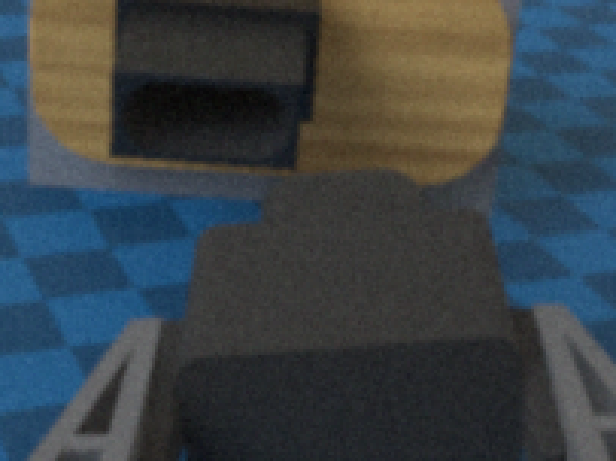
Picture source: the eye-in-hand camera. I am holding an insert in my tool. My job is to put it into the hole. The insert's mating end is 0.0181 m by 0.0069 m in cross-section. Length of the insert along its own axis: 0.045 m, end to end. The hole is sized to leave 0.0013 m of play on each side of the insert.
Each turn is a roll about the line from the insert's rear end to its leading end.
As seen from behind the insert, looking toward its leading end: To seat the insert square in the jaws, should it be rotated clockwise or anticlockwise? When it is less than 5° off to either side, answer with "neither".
neither
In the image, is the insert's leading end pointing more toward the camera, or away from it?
away
